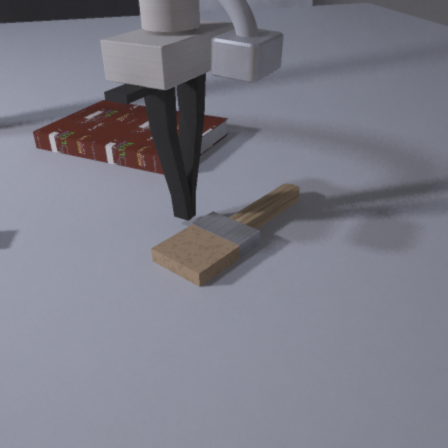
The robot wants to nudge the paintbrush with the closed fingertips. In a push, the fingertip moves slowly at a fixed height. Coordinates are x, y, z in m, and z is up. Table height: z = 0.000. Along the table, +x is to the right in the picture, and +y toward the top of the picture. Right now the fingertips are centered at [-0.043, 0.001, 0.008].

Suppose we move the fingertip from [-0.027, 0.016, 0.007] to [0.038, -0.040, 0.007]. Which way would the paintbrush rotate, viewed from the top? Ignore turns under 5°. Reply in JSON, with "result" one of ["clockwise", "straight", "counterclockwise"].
{"result": "clockwise"}
